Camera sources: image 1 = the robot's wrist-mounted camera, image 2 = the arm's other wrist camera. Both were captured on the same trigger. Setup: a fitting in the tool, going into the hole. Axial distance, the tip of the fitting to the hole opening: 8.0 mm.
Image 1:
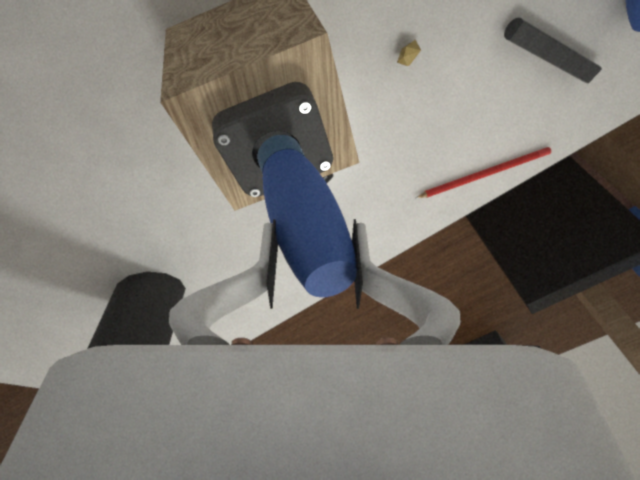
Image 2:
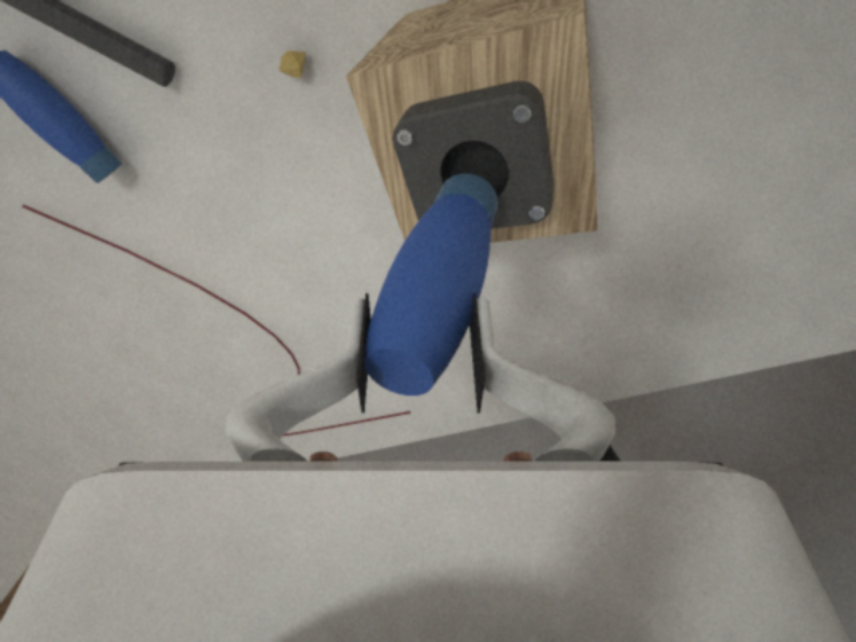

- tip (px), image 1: (279, 154)
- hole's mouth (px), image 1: (276, 152)
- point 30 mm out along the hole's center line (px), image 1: (288, 194)
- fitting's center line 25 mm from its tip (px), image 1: (292, 187)
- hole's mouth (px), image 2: (474, 174)
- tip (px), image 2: (468, 199)
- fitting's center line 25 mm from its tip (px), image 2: (450, 245)
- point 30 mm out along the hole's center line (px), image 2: (458, 222)
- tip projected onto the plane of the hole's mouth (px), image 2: (472, 187)
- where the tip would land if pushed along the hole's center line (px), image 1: (276, 143)

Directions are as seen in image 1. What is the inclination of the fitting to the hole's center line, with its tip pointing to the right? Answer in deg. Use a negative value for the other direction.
-4

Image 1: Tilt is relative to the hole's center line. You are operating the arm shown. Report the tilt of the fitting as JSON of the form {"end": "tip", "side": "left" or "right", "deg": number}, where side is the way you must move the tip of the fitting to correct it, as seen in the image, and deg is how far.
{"end": "tip", "side": "right", "deg": 4}

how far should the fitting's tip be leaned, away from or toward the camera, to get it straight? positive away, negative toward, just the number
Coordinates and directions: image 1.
-3°

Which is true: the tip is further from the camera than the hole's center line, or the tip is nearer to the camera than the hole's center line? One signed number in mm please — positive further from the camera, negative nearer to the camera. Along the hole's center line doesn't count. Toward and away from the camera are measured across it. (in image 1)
-5

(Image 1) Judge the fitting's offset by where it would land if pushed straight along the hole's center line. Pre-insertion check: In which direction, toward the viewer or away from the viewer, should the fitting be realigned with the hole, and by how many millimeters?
Away from the viewer, 5 mm

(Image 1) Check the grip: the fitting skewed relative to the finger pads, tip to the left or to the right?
left
